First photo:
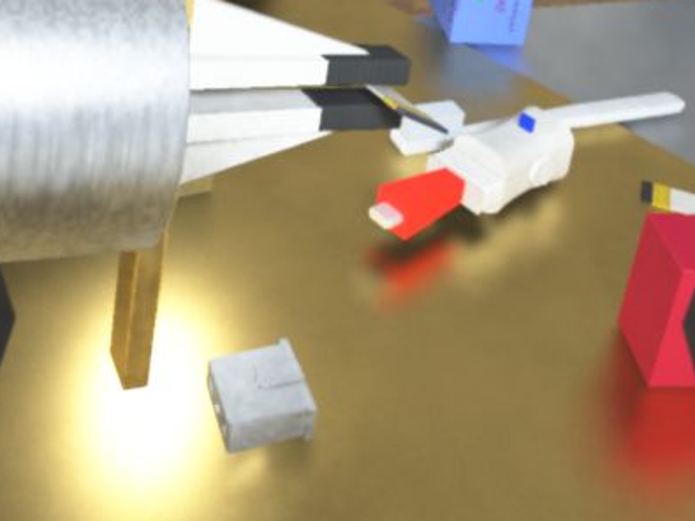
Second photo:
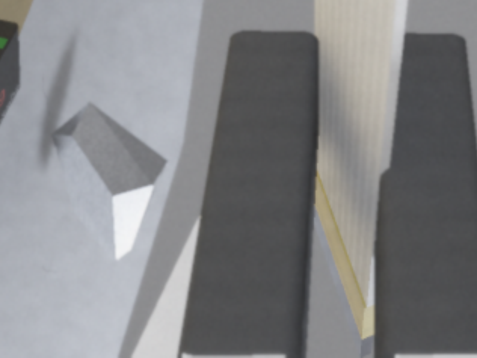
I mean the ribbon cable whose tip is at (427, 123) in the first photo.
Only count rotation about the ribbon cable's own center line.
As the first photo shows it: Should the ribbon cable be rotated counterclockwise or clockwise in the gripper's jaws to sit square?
counterclockwise
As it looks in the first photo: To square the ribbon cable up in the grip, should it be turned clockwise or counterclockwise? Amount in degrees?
counterclockwise, 22°
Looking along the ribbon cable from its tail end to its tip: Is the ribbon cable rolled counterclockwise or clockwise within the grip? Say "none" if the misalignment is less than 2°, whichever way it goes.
counterclockwise
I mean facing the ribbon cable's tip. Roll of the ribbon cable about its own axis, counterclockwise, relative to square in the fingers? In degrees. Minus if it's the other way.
-22
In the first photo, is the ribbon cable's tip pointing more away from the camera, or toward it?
toward
